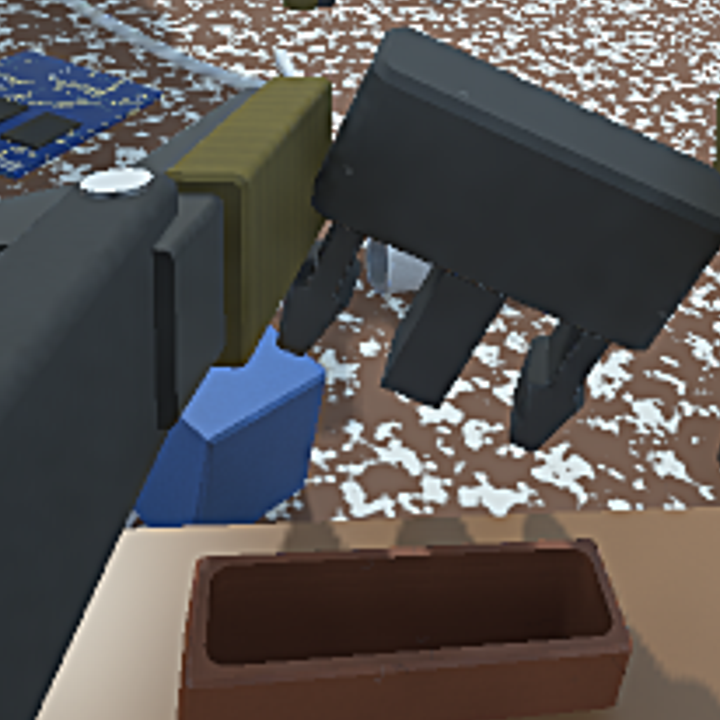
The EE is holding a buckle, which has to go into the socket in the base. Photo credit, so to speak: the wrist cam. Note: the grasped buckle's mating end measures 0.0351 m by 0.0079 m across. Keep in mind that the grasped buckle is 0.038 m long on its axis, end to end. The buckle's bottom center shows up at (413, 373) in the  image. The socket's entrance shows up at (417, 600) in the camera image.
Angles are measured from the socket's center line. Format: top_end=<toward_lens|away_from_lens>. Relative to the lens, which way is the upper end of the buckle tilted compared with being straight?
top_end=toward_lens
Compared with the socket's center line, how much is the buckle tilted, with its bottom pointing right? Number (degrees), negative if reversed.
-14
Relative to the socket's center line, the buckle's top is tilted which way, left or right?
Right
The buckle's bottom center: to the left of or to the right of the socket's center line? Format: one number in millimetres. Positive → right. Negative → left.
-5
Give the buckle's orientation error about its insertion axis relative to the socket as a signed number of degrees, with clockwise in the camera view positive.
16°
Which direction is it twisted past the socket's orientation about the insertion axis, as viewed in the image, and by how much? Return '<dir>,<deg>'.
clockwise,16
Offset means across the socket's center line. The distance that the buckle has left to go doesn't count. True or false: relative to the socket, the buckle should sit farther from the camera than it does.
False
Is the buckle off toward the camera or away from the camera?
away from the camera
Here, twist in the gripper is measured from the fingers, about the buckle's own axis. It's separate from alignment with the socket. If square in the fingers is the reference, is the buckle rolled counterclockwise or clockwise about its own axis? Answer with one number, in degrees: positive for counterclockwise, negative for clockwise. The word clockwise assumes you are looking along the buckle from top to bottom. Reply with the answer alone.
-4
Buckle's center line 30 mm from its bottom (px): (528, 178)
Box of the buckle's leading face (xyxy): [273, 294, 540, 455]
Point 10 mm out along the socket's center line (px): (438, 511)
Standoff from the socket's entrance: 5 mm
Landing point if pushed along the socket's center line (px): (405, 410)
